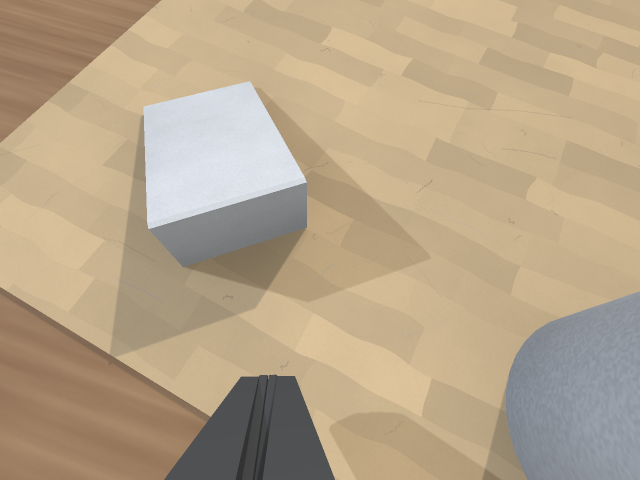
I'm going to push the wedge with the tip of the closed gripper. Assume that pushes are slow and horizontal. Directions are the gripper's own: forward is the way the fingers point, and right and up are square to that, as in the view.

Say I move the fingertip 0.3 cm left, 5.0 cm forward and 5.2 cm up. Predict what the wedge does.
It slides, and turns counterclockwise by about 15° (seen from above).

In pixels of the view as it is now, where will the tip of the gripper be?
(269, 162)

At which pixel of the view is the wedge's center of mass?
(221, 170)
